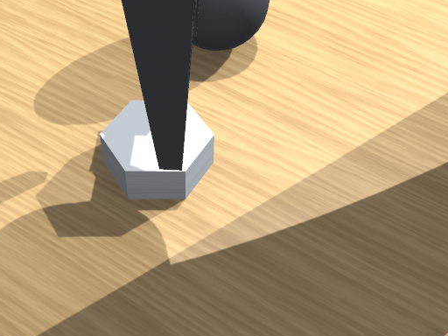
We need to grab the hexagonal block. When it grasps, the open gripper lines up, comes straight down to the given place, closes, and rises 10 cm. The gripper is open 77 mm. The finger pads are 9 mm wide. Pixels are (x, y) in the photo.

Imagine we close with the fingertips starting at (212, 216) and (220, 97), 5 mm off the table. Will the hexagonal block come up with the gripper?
No.
